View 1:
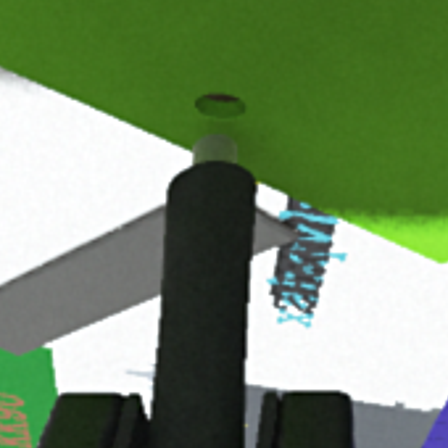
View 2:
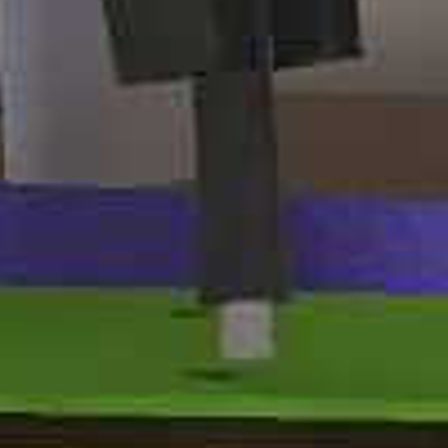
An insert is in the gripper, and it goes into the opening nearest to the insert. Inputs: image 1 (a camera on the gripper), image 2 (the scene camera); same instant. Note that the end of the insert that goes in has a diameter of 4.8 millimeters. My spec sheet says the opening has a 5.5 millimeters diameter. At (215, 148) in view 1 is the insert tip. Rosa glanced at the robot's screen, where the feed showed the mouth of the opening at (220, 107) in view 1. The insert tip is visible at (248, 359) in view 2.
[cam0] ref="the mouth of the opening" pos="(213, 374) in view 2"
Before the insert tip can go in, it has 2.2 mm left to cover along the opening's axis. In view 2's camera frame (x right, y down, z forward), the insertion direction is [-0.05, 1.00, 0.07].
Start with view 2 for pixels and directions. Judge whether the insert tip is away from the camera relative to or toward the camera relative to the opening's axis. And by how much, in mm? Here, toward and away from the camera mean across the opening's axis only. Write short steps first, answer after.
View 2: leading end at (248, 359), opening at (213, 374)
View 1: leading end at (215, 148), opening at (220, 107)
Let g be the gap along the axis, d the offset away from view 2's camera, and s the offset to the right in view 2
s ≈ 3.3 mm
In view 2 it looks 1.6 mm out along the axis: 0.98 g + 0.17 d = 1.6
In view 1 it looks 0.2 mm across the axis (right is positive): 0.65 d + 0.76 s = 0.2
Solving: g = 2.2 mm, d = -3.6 mm
Final answer: 3.6 mm toward
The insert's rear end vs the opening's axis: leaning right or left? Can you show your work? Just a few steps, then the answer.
Leading end at (248, 359)
20 mm back along its center line: (236, 153)
If it were straight, that would be at (256, 153)
The difference has a component of 19.5 px left
At about 10.37 px/mm, that's 19.5 / 10.37 = 1.9 mm
Its rear end leans asin(1.9 / 20) = 5° that way, so its leading end points right
Final answer: left
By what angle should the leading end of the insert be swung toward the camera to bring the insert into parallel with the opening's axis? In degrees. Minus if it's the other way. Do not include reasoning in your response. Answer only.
-14
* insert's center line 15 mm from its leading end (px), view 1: (206, 281)
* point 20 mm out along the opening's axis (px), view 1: (184, 314)
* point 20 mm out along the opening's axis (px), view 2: (221, 170)
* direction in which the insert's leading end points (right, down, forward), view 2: [0.07, 0.98, -0.17]
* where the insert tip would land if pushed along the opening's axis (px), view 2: (247, 382)
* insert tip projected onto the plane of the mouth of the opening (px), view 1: (218, 128)
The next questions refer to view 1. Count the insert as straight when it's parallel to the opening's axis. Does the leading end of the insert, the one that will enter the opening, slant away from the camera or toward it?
away
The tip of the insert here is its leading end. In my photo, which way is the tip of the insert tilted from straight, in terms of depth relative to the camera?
Away from the camera
